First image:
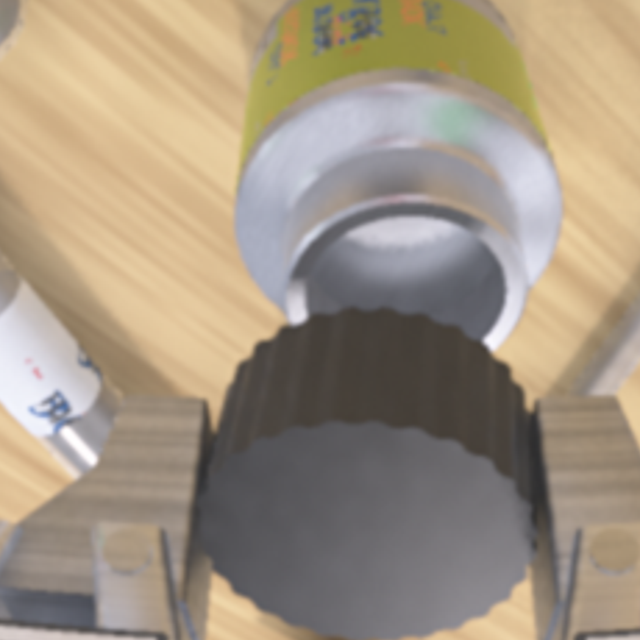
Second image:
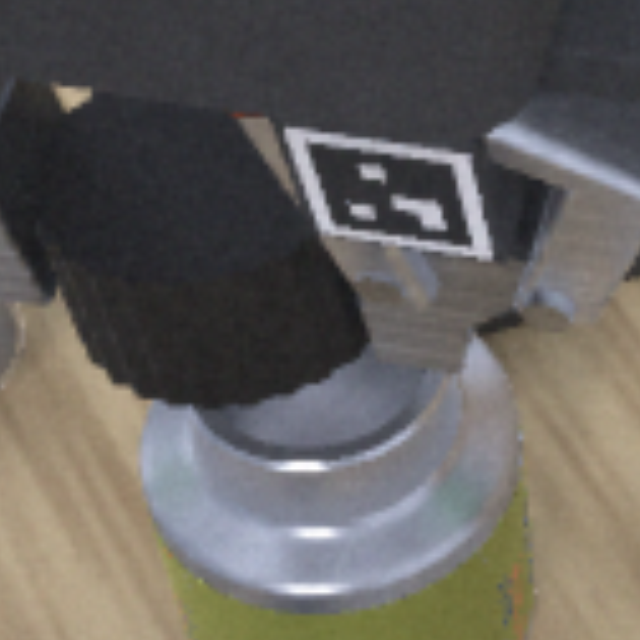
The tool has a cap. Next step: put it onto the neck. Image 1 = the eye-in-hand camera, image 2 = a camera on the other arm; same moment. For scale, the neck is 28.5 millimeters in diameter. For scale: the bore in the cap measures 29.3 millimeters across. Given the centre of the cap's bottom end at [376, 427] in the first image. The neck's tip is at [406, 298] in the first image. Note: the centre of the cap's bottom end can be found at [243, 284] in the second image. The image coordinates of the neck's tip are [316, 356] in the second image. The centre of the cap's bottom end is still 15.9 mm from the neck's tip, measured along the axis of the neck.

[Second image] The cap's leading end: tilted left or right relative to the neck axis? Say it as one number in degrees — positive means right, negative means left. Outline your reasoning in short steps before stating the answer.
Leading end at [243, 284]
10 mm back along its center line: [220, 209]
If it were straight, that would be at [228, 215]
The difference has a component of 6.8 px left
At about 10.78 px/mm, that's 6.8 / 10.78 = 0.6 mm
Its rear end leans asin(0.6 / 10) = 3° that way, so its leading end points right
So: 3
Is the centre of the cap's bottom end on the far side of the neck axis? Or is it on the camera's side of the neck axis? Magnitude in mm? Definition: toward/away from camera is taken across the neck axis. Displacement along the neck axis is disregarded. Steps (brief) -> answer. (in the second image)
The second image: leading end at [243, 284], neck at [316, 356]
The first image: leading end at [376, 427], neck at [406, 298]
Let g be the gap along the axis, d the offset away from the second image's camera, and s the offset to the right in the second image
s ≈ -5.6 mm
In the second image it looks 8.2 mm out along the axis: 0.63 g + 0.78 d + 0.01 s = 8.2
In the first image it looks 13.5 mm out along the axis: 0.65 g - 0.7 d - 0.29 s = 13.5
Solving: g = 15.9 mm, d = -2.2 mm
So: camera's side, 2.2 mm
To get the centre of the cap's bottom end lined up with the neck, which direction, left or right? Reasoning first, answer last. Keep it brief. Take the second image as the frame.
Leading end at [243, 284], neck at [316, 356]
Gap along the axis ≈ 15.9 mm
Pushed straight on, it lands at [265, 383]
Its miss has a component of 55.1 px left
Scale that way ≈ 9.81 px/mm
Offset = 55.1 / 9.81 = 5.6 mm
So: right
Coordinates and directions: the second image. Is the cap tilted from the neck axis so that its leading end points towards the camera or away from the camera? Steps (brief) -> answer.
If it were straight, the cap would be seen about 41° from end-on
It's seen about 47° from end-on
Its rear end leans 47 - 41 = 6° away from the camera, so its leading end points towards the camera
So: towards
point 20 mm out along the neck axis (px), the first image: [417, 425]
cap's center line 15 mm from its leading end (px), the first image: [366, 532]
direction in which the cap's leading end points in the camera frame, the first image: [0.07, -0.44, 0.89]
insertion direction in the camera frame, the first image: [-0.03, -0.49, 0.87]
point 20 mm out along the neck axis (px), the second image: [292, 228]
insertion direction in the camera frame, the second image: [-0.03, 0.62, 0.78]
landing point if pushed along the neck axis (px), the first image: [371, 328]
